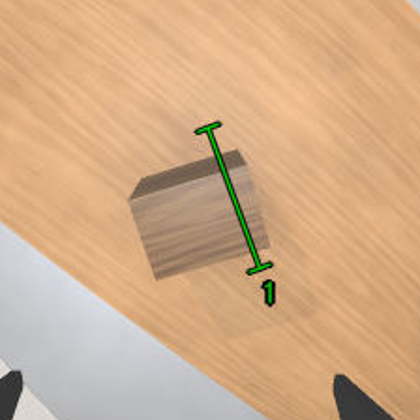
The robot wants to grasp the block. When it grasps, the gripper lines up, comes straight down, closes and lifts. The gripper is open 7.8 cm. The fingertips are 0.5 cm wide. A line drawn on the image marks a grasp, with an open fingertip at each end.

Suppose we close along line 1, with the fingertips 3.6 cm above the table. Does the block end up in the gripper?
Yes.
